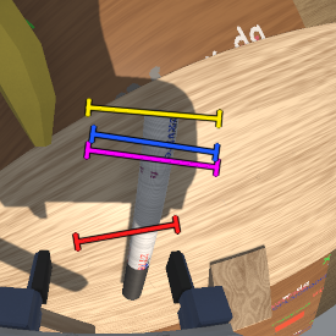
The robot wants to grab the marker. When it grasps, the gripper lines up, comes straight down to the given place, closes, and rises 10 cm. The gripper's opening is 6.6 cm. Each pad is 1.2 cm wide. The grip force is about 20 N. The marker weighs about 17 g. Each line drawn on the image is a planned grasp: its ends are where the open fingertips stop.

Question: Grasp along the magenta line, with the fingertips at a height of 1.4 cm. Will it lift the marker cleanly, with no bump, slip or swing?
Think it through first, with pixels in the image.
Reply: Open fingertips: [87, 150] and [216, 167]
Way in: clear.
The fingers overlap it by 0.2 cm from their tips.
They meet a corner or a slope.
That's too steep for friction to hold.
Answer: No.
